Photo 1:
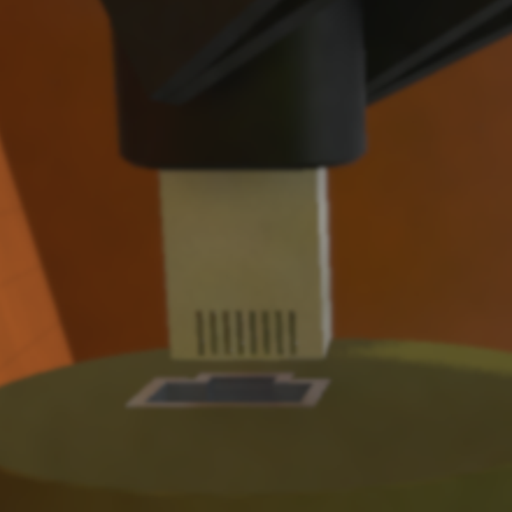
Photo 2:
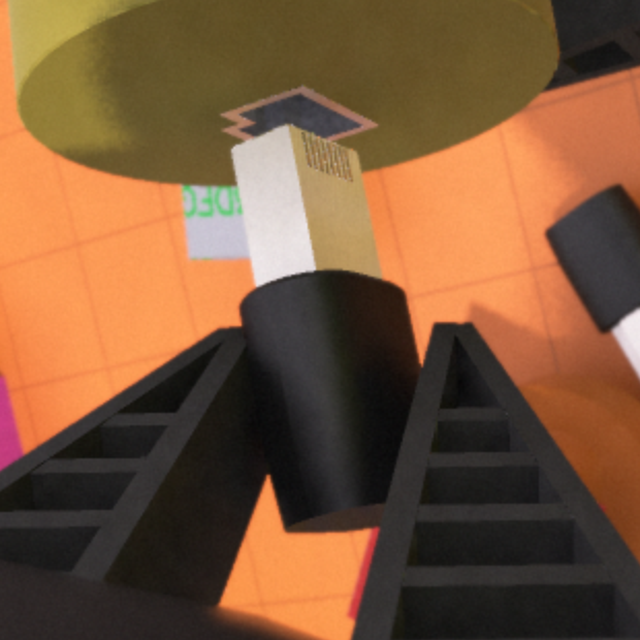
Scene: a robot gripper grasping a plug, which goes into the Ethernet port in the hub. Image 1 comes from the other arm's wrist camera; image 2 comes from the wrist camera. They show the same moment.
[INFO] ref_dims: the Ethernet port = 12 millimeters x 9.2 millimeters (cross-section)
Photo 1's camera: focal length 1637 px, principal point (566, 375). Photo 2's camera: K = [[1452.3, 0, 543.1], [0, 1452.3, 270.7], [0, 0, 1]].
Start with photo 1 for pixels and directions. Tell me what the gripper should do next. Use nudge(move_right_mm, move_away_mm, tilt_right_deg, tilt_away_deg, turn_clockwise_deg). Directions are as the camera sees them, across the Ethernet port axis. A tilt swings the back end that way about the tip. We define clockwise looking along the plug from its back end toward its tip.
nudge(-1.8, 0.3, 1, 4, 3)
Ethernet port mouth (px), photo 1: (231, 392)
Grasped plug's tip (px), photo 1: (253, 349)
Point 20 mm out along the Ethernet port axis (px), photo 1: (220, 137)
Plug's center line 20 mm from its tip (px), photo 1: (241, 93)
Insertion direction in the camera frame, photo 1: [0.00, 0.98, 0.22]
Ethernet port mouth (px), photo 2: (302, 119)
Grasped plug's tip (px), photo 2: (295, 148)
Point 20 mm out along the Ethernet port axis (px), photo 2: (328, 316)
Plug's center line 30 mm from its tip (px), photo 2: (353, 450)
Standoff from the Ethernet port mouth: 3 mm
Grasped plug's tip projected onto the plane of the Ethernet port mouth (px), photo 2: (291, 115)
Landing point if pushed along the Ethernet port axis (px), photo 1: (255, 392)

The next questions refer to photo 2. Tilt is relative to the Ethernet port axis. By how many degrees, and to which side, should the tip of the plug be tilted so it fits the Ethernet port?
3.1° to the right

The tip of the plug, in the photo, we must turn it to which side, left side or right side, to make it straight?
right
